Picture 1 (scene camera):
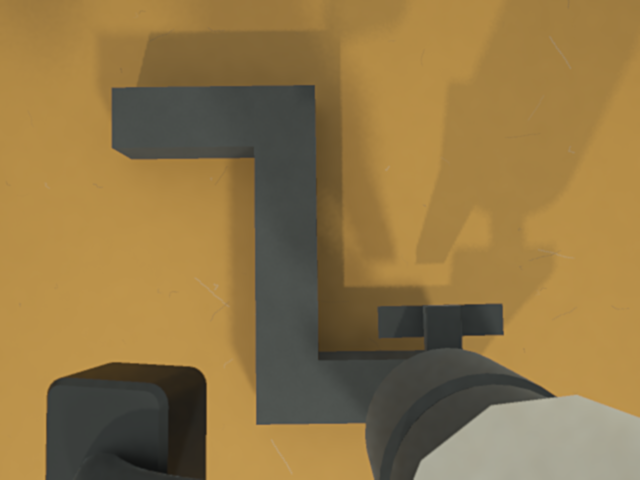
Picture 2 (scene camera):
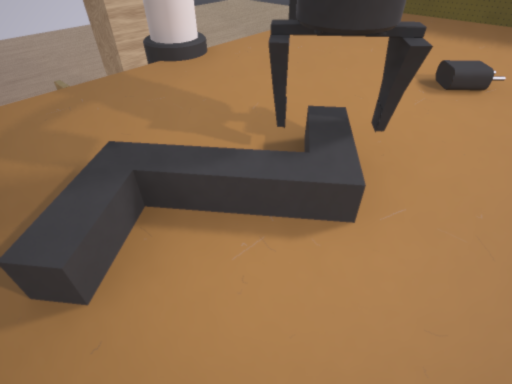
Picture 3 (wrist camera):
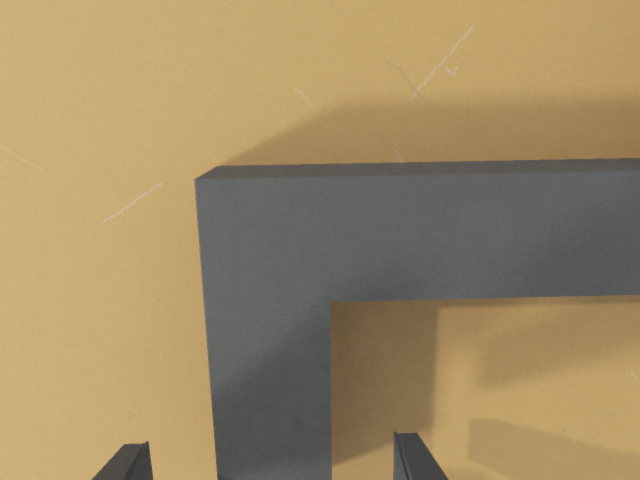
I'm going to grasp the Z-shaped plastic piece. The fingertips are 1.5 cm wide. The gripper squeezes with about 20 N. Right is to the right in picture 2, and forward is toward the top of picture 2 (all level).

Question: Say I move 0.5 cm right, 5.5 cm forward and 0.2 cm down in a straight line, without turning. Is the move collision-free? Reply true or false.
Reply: true
